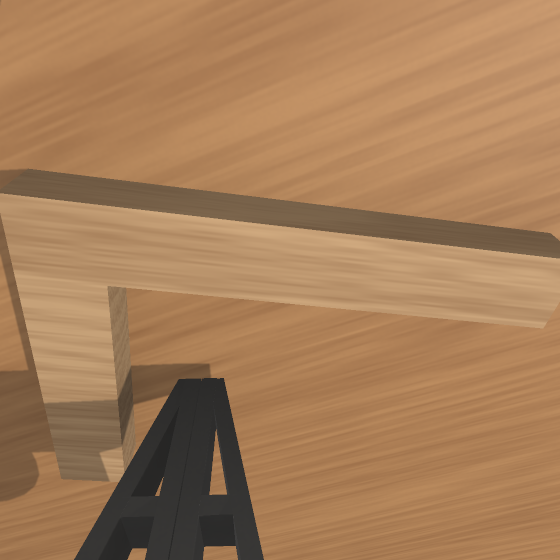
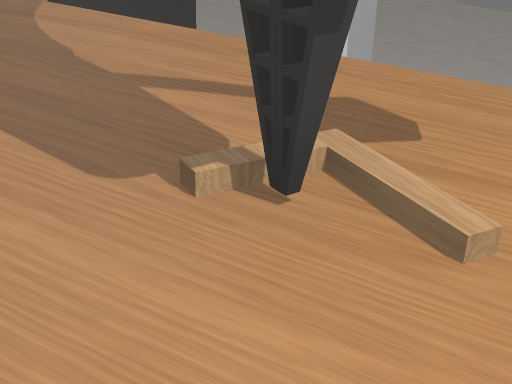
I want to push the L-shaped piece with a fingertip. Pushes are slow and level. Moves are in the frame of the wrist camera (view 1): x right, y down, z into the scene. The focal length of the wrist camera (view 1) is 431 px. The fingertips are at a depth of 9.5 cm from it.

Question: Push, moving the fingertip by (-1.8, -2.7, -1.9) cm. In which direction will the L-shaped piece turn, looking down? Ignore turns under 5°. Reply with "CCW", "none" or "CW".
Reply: CW

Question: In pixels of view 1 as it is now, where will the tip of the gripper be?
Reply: (80, 260)
